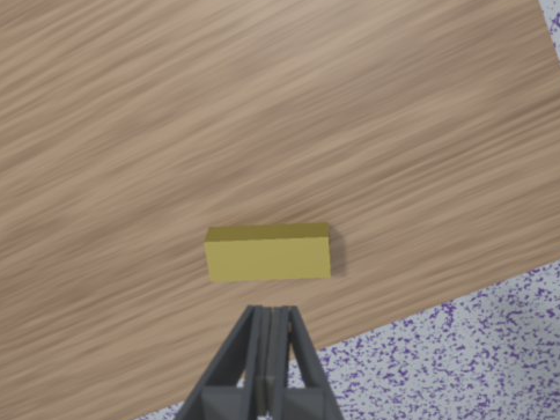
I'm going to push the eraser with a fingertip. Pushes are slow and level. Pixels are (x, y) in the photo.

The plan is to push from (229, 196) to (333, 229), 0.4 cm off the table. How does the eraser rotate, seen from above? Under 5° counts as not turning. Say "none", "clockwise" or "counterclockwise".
clockwise
